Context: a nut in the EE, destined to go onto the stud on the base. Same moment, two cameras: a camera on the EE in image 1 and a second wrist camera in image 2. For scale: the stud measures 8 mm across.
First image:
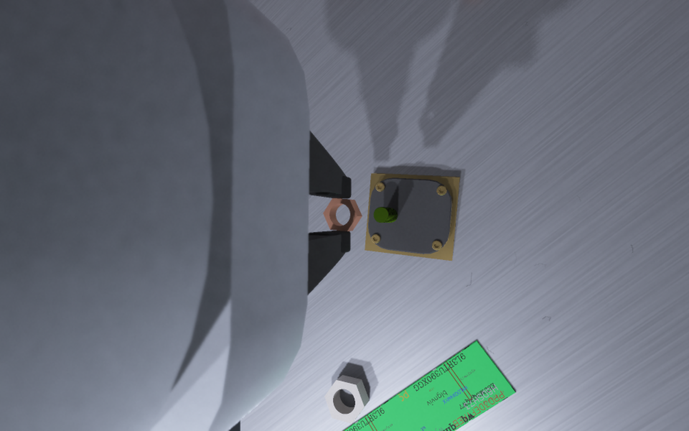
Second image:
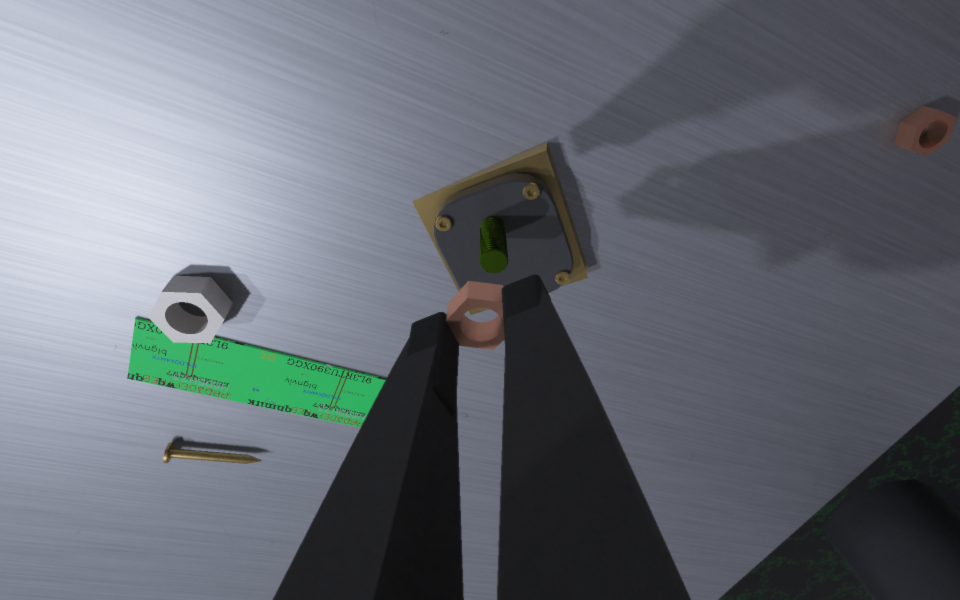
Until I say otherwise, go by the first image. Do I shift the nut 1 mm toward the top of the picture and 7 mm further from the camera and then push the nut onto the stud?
Not yet. That move goes the wrong way. Shift the nut 1 mm toward the top of the picture and 7 mm nearer to the camera. Then slide it straight on.
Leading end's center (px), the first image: (345, 214)
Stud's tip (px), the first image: (380, 214)
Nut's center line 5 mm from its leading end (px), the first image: (341, 214)
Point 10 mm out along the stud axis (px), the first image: (375, 214)
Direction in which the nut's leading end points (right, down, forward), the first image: [0.37, 0.00, 0.93]
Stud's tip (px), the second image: (494, 262)
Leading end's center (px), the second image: (481, 306)
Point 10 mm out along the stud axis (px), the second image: (495, 282)
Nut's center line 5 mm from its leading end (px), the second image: (481, 319)
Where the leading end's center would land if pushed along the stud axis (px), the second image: (481, 241)
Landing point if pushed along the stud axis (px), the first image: (366, 215)
